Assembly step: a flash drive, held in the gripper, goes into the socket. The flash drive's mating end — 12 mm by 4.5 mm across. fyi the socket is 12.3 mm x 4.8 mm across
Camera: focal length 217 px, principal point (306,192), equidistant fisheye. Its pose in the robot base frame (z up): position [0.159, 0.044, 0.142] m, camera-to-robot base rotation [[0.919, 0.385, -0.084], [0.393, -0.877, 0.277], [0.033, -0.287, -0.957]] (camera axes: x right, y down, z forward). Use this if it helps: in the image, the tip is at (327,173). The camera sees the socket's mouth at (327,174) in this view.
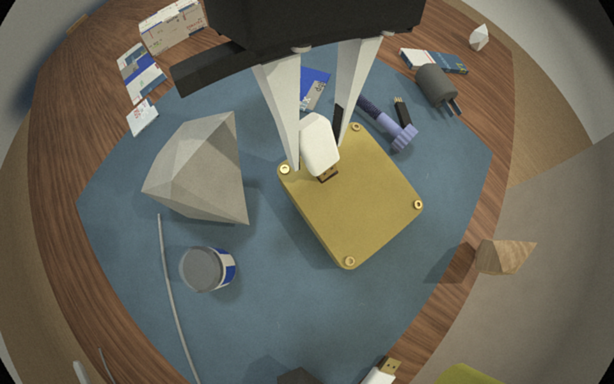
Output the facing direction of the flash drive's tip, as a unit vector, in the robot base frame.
[0.33, -0.01, -0.94]
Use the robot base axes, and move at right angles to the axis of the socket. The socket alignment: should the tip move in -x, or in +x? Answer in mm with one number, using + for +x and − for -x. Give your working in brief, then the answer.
Move right ≈ -0.1 mm, along [1.00, 0.07, 0.00]
Move away from the camera ≈ 0.0 mm, along [-0.07, 1.00, 0.00]
x: -0.1 × 1.0 + 0.0 × -0.07 = -0.1 mm
=> -0.1
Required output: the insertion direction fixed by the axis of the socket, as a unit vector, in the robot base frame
[0.00, 0.00, -1.00]
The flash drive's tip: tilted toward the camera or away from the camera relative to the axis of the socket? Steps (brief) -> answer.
Tip at (327,173)
30 mm back along its center line: (316,144)
If it were straight, that would be at (335,150)
The difference has a component of 1.8 px away from the camera
At about 1.76 px/mm, that's 1.8 / 1.76 = 1.0 mm
Its tail end leans asin(1.0 / 30) = 2° that way, so its tip points toward the camera
=> Toward
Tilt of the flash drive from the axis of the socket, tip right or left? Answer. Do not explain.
Right
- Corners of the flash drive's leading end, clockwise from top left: (318,176), (333,165), (337,169), (322,181)
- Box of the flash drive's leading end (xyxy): [318, 165, 337, 181]
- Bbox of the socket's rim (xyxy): [317, 166, 337, 182]
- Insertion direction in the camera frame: [-0.03, 0.29, 0.96]
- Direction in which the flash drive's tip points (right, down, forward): [0.27, 0.41, 0.87]
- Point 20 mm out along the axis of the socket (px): (331,160)
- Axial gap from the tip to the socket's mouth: 1.7 mm
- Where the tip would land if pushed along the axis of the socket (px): (327,174)
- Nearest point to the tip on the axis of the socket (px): (327,173)
